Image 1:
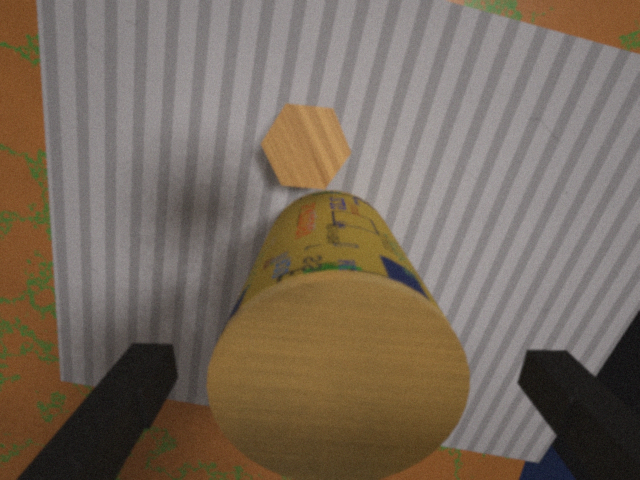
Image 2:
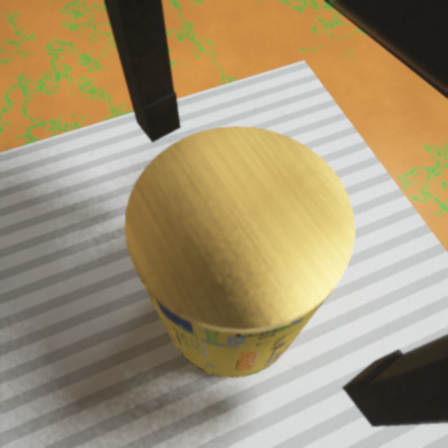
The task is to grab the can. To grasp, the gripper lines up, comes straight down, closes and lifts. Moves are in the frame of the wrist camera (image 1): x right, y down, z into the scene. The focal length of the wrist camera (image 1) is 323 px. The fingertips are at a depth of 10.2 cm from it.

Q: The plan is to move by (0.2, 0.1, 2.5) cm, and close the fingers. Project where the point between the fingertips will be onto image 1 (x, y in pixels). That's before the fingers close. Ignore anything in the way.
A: (347, 340)

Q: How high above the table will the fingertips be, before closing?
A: 7.5 cm

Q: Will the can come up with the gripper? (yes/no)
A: yes

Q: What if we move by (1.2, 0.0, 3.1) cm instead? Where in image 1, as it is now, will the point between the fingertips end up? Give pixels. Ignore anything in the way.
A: (372, 334)

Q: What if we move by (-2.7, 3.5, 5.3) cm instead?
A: (283, 393)

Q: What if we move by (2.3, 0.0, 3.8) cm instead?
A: (393, 329)

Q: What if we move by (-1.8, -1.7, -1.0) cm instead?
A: (289, 318)

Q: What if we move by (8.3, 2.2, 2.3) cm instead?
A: (557, 396)

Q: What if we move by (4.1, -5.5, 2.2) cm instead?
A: (451, 197)

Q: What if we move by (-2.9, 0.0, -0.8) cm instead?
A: (251, 374)
